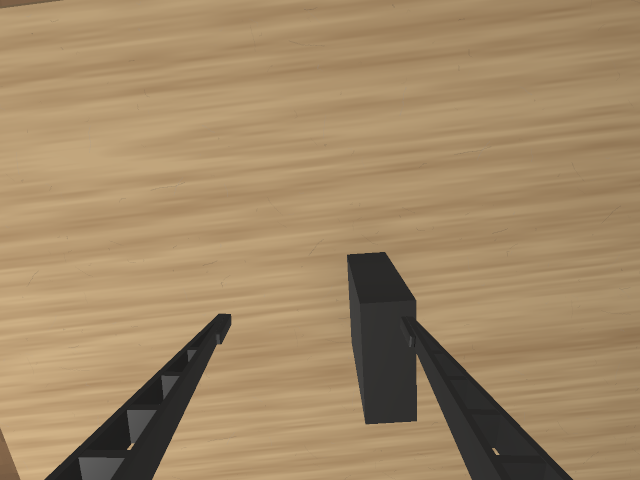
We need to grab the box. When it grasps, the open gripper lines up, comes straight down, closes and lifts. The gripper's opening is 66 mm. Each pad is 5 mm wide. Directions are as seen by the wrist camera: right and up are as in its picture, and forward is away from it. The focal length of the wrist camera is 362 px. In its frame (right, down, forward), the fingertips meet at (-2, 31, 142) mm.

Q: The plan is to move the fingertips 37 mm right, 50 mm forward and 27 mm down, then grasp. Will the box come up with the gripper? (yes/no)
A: yes

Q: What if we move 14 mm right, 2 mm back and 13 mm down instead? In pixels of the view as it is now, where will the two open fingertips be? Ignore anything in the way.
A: (266, 352) and (436, 354)

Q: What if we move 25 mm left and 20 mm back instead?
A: (142, 332) and (339, 335)

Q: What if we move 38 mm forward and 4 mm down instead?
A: (250, 309) and (383, 311)

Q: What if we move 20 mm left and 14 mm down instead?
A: (181, 354) and (350, 356)

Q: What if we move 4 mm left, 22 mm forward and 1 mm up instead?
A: (235, 305) and (381, 307)

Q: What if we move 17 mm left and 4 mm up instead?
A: (189, 309) and (358, 311)

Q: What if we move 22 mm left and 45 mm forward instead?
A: (210, 299) and (338, 302)
